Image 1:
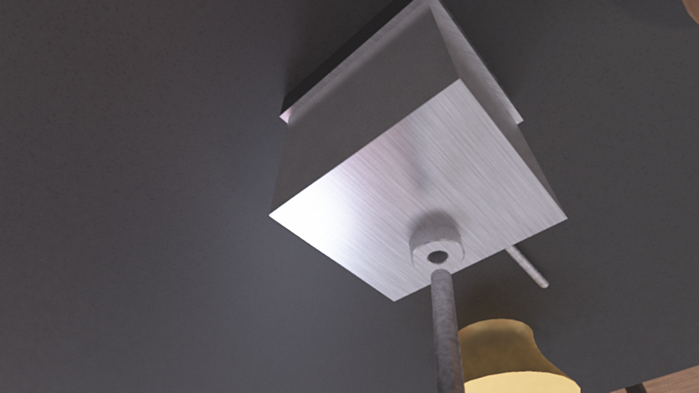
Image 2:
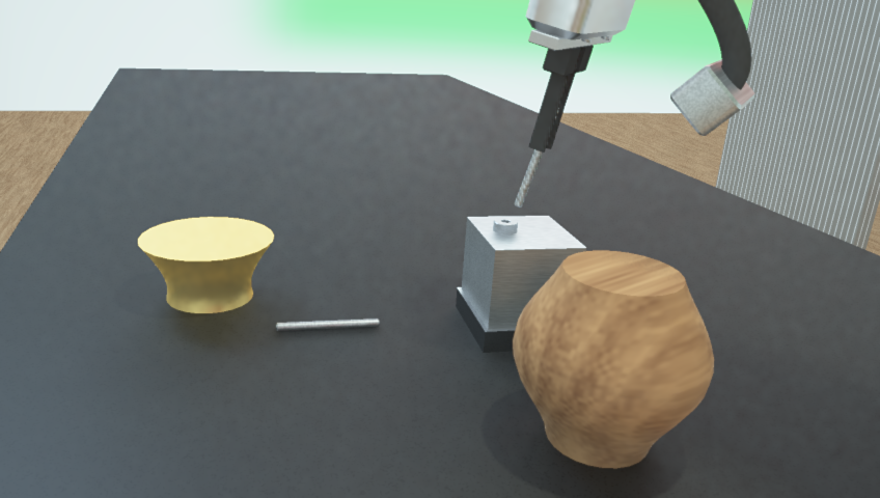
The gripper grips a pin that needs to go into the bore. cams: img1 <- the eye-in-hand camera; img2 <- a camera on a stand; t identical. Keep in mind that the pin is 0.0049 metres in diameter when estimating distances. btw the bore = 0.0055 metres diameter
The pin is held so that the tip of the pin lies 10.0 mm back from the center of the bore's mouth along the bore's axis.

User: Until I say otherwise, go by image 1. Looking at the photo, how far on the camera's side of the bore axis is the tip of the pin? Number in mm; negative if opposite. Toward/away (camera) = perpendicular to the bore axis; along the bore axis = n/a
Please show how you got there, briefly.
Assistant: Image 1: tip at [440, 274], bore at [437, 257]
Image 2: tip at [517, 206], bore at [505, 221]
Let g be the gap along the axis, d the offset away from image 1's camera, and s the offset to the right in image 1
s ≈ -0.1 mm
In image 1 it looks 4.2 mm out along the axis: 0.79 g + 0.62 d = 4.2
In image 2 it looks 5.9 mm across the axis (right is positive): -0.99 d - 0.12 s = 5.9
Solving: g = 10.0 mm, d = -5.9 mm
=> 5.9
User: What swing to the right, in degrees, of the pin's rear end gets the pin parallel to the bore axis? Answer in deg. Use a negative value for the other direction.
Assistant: 4
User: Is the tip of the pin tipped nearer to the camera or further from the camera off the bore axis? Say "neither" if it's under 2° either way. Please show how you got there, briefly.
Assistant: If it were straight, the pin would be seen about 54° from end-on
It's seen about 40° from end-on
Its rear end leans 54 - 40 = 14° nearer to the camera, so its tip points further from the camera
=> Further
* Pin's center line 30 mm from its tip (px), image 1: [450, 382]
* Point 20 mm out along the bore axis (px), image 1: [451, 324]
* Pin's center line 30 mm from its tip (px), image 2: [536, 157]
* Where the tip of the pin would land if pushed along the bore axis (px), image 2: [516, 222]
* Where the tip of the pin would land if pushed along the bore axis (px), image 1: [434, 243]
